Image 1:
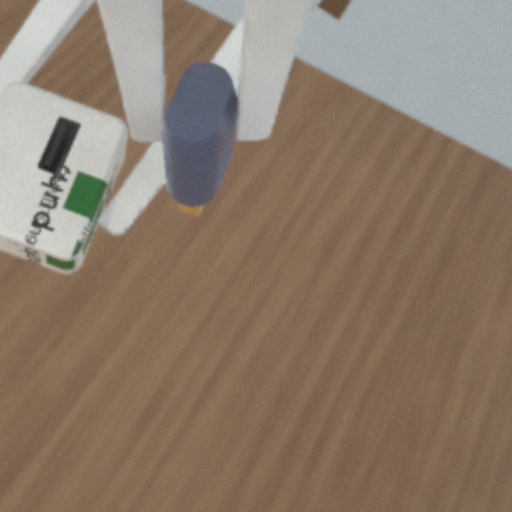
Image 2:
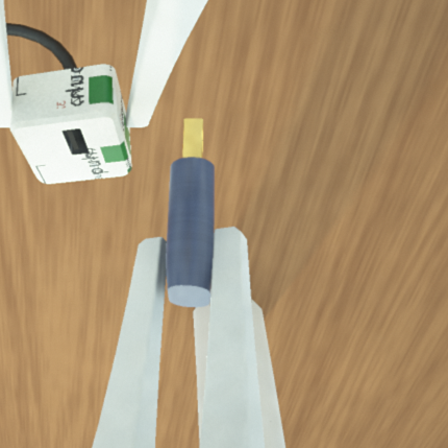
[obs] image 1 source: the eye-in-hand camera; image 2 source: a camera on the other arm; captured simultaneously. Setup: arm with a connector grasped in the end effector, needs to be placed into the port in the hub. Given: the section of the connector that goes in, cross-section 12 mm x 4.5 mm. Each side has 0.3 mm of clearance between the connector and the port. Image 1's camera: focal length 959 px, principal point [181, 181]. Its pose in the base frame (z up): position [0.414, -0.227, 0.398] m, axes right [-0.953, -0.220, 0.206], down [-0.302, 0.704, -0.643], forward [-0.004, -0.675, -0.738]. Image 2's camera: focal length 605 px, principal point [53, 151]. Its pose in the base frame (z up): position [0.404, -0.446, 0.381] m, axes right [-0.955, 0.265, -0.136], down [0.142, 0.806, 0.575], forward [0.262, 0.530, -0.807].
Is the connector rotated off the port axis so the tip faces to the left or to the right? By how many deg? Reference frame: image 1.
Right, 7°
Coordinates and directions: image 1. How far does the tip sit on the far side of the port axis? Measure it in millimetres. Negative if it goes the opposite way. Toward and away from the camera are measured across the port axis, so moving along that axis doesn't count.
-5
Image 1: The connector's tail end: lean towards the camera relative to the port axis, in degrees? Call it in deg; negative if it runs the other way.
-1
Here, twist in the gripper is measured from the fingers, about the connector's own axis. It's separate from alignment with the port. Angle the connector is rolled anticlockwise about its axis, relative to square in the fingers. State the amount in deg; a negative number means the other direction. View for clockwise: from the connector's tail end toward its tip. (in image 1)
-23
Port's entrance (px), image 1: [59, 145]
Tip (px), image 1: [199, 188]
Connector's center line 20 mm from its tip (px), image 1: [199, 151]
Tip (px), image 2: [193, 131]
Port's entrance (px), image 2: [76, 142]
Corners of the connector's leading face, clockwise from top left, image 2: [184, 117], [203, 117], [203, 143], [185, 143]
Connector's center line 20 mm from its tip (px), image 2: [191, 203]
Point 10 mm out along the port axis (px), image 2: [76, 175]
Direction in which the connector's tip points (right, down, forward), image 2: [0.14, -0.86, 0.49]
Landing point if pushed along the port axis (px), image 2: [193, 125]
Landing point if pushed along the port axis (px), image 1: [198, 190]
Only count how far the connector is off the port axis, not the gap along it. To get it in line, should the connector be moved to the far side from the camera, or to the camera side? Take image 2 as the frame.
To the far side from the camera, 5 mm.
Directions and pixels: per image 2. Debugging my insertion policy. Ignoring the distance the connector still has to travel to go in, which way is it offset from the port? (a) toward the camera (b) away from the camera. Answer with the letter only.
a
